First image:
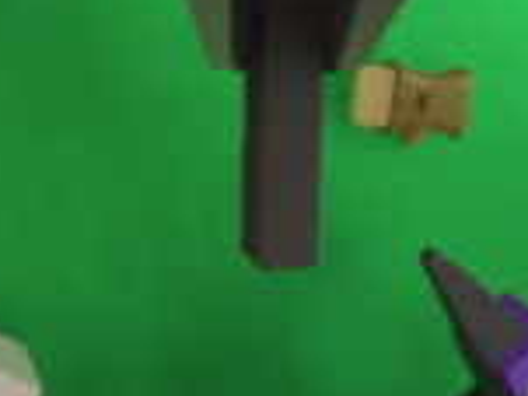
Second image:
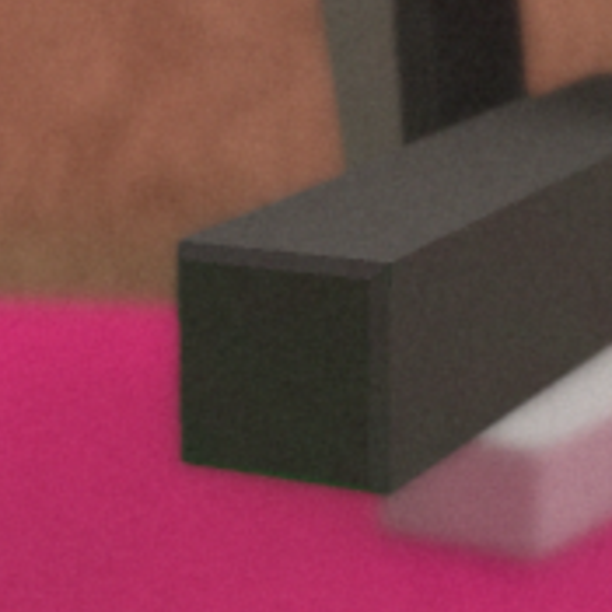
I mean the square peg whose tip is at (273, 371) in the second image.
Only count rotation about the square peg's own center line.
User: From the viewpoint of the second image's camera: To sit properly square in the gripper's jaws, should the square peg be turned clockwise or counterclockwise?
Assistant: Counterclockwise

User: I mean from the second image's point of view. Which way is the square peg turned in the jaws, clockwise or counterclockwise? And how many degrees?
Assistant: 19° clockwise
